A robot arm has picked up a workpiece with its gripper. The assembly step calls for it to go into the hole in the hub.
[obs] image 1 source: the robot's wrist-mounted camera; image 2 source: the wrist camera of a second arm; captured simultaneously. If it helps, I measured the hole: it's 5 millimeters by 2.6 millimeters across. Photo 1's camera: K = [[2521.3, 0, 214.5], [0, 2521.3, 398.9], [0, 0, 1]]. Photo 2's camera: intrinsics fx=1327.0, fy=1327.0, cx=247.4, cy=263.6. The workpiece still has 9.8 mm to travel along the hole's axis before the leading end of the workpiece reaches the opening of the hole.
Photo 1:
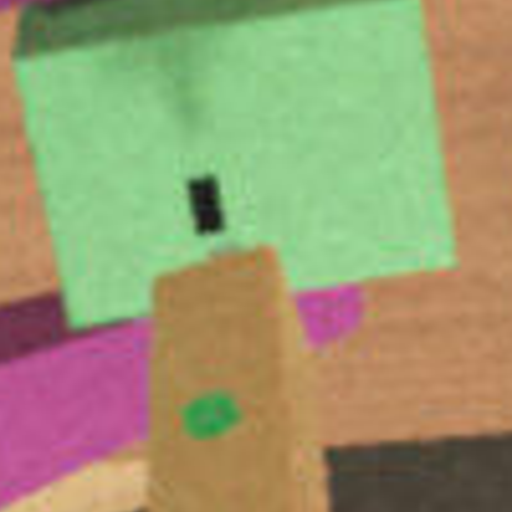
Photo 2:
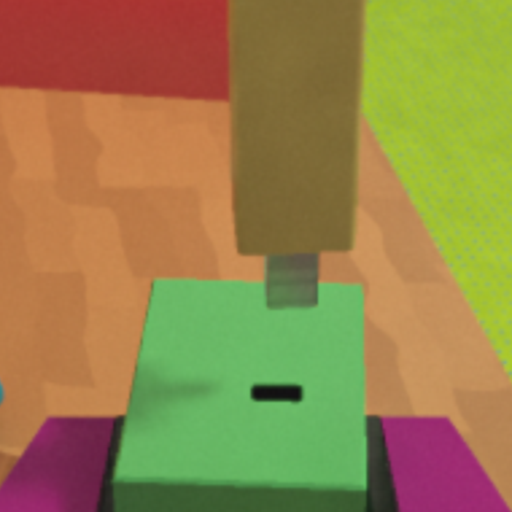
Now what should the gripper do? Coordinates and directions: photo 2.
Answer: Turn the workpiece 8 degrees clockwise, as seen from its rear end. Move the workpiece 1.2 mm left and 1.6 mm closer to the camera. Then push it straight in.
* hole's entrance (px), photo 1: [206, 205]
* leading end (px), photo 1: [231, 270]
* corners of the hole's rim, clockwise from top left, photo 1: [183, 178], [217, 173], [228, 232], [195, 238]
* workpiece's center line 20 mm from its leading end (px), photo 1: [236, 397]
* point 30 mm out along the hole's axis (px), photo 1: [209, 387]
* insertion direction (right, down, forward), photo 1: [-0.01, -0.47, 0.88]
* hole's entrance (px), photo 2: [277, 392]
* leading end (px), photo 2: [291, 301]
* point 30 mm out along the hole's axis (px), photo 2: [278, 118]
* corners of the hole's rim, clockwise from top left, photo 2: [251, 383], [303, 384], [302, 402], [250, 400]
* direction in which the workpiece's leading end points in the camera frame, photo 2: [0.01, 0.81, 0.58]
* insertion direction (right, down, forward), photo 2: [0.01, 0.81, 0.58]
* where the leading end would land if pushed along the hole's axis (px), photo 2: [290, 382]
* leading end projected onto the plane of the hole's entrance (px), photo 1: [229, 216]
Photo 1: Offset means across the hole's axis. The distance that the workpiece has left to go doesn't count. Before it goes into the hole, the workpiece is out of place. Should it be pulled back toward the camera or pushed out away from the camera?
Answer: Pulled back
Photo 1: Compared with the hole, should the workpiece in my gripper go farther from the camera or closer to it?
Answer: It should go closer to the camera.
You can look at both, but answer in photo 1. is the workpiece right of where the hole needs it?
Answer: yes
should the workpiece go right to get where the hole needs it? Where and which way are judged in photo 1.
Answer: no
